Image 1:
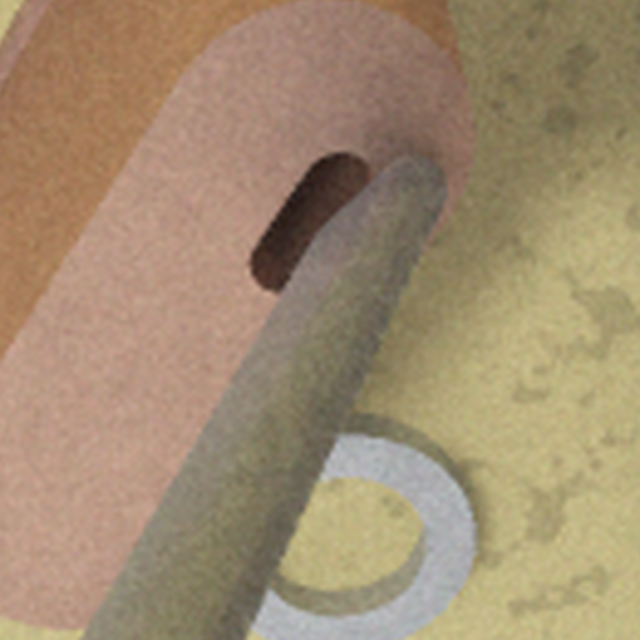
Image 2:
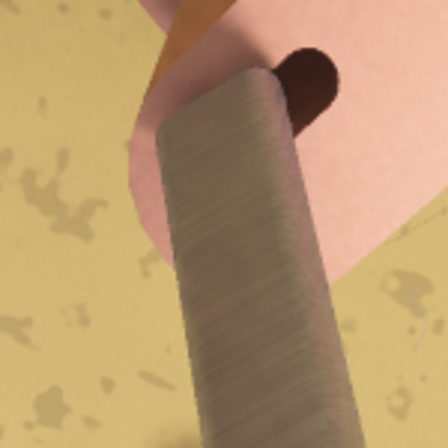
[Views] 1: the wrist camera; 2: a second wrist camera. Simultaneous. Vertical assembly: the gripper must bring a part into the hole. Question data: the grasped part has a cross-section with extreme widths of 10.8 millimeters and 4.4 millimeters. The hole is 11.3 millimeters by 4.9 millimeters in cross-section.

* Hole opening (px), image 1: (311, 225)
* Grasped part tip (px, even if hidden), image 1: (379, 218)
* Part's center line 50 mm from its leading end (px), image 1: (219, 525)
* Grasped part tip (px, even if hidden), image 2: (217, 113)
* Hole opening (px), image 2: (277, 110)
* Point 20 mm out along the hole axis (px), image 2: (261, 196)
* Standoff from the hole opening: 2 mm
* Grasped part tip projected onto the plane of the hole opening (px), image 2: (219, 107)
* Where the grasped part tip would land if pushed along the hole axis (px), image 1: (377, 206)

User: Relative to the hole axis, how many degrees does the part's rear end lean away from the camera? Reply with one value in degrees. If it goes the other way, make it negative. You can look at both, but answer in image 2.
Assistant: 11.1

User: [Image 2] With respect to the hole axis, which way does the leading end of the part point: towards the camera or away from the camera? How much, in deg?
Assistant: Towards, 11.1°

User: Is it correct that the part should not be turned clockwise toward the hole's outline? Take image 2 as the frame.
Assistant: Yes

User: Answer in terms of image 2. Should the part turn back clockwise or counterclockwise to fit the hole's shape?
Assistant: counterclockwise

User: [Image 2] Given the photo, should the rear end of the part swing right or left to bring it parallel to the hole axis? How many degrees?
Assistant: Left, 13.2°

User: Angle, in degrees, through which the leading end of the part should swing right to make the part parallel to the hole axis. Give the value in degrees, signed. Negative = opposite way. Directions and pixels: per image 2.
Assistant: 13.2
